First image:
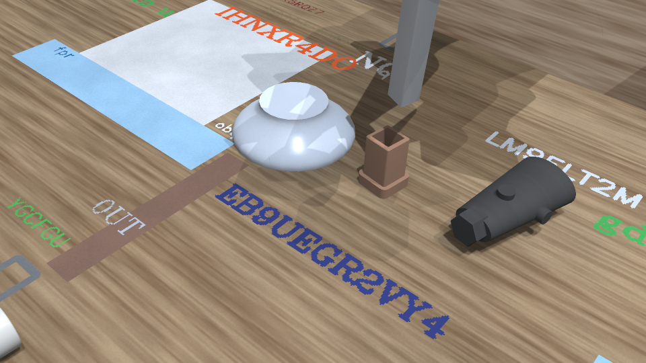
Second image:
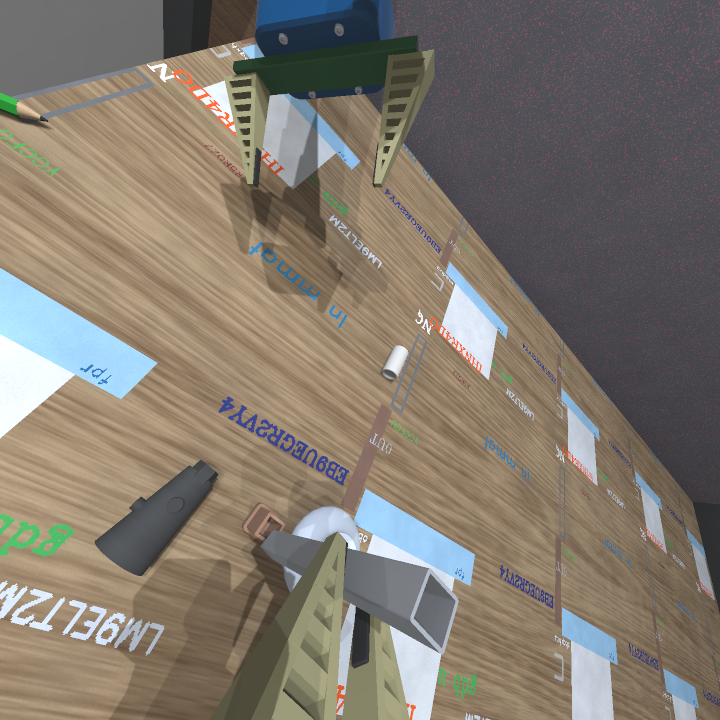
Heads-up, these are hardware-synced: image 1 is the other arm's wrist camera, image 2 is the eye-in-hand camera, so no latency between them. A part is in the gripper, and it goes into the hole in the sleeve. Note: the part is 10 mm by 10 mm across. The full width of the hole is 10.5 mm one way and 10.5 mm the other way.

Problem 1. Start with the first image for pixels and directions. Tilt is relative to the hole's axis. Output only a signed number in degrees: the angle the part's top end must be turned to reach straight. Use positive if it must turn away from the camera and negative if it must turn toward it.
9
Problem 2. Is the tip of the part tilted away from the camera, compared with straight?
Yes
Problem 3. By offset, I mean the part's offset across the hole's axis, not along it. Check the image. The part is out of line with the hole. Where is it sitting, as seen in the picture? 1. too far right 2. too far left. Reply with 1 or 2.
1
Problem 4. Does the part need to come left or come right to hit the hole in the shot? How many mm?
Left, 4.6 mm
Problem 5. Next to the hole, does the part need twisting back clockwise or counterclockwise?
counterclockwise
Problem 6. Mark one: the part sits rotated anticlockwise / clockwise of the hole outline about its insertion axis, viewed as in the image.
clockwise
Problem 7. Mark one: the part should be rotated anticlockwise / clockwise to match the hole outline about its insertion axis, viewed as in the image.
anticlockwise
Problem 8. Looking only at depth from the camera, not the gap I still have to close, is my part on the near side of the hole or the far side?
It's on the far side.
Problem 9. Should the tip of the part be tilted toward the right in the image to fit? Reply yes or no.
yes
